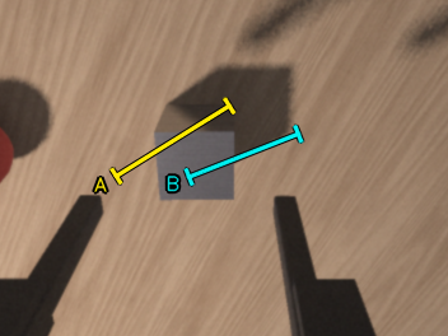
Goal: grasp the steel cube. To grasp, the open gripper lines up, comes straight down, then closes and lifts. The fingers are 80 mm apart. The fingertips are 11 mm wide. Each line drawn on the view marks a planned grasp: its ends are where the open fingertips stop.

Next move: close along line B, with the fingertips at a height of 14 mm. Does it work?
No.
